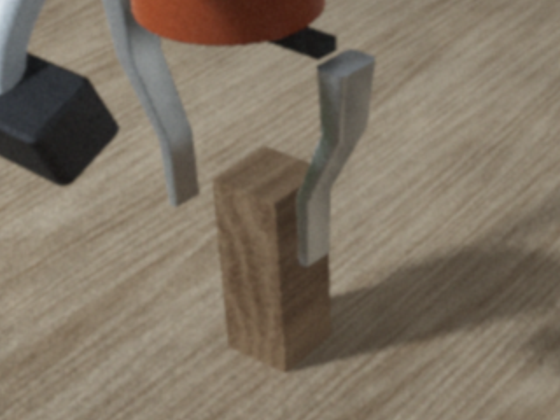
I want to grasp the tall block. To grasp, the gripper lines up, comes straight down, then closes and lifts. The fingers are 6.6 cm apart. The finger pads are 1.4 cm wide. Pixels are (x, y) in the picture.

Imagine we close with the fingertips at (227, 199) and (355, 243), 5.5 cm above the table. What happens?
It's held firmly, and lifts cleanly.
